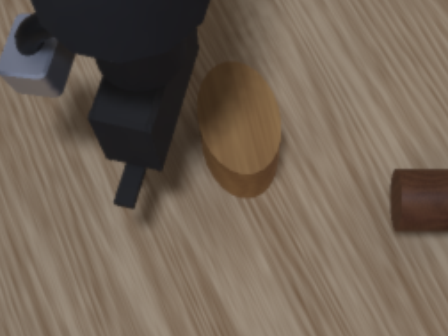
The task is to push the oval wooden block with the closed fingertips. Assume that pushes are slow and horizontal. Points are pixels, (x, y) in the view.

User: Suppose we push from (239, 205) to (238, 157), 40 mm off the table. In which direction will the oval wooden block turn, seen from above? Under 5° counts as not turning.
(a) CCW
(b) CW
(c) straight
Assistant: c
